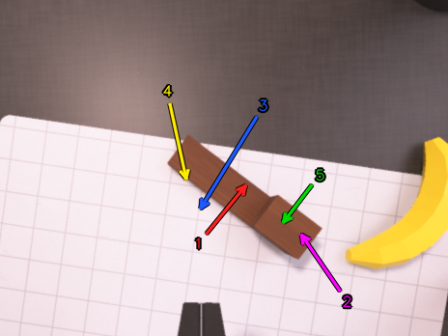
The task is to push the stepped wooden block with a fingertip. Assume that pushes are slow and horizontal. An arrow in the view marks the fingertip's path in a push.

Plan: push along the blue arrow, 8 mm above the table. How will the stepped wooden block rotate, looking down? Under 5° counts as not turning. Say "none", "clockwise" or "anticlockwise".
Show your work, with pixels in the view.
The push goes from (256, 117) to (200, 207).
In the view, it goes mostly down.
The center of mass is at (256, 208).
The push's line passes left of the center of mass.
Pushing down, left of the center of mass, turns it counterclockwise.
Answer: anticlockwise
